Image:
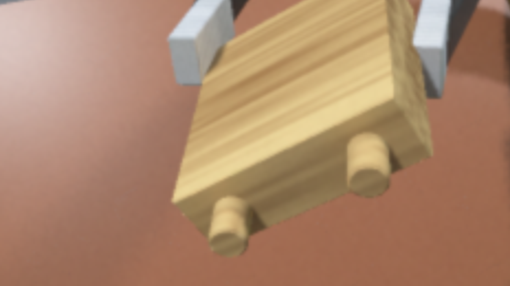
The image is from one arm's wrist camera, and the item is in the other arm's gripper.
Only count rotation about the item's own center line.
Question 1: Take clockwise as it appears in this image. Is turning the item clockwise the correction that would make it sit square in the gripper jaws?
yes
